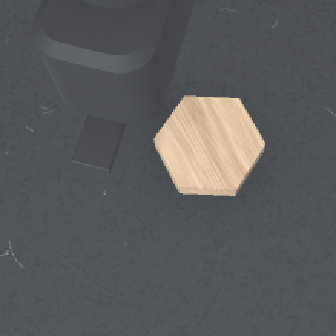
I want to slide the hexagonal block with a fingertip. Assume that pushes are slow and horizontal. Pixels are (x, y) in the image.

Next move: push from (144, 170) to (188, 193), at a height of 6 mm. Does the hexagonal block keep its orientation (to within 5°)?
No
